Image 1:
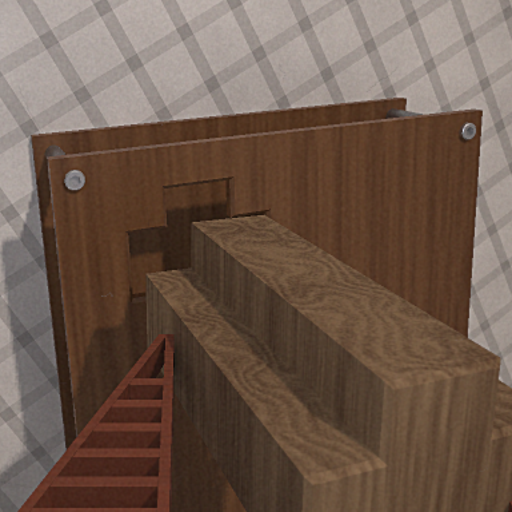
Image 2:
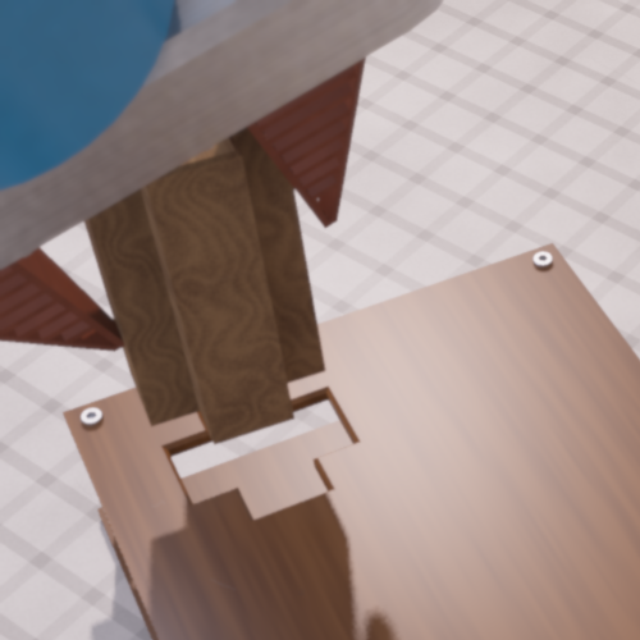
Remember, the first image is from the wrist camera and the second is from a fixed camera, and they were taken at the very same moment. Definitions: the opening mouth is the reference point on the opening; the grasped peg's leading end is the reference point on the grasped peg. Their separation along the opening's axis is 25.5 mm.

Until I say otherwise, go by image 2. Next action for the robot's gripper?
Turn the grasped peg 3° counterclockwise, as seen from its rear end. Move the grasped peg 3.4 mm right and 1.6 mm away from the camera. Then push it straight in.

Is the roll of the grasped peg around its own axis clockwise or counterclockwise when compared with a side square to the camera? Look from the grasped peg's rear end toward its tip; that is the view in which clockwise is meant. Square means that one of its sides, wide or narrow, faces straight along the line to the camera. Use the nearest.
counterclockwise

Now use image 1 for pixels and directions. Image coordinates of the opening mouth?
[202, 255]

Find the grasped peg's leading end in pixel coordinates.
[226, 298]

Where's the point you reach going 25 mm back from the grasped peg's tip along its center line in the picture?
[275, 347]

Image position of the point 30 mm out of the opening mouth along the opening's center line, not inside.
[249, 298]

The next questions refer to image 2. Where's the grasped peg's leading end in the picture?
[228, 374]

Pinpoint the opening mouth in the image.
[261, 443]

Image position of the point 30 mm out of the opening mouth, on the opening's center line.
[239, 350]

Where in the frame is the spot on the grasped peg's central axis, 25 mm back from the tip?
[208, 288]

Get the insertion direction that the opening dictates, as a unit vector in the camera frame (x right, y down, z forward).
[-0.01, 0.65, 0.76]

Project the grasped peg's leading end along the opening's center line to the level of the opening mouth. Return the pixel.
[247, 452]

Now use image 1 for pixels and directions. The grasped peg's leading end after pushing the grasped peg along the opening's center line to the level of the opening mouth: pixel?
[189, 261]
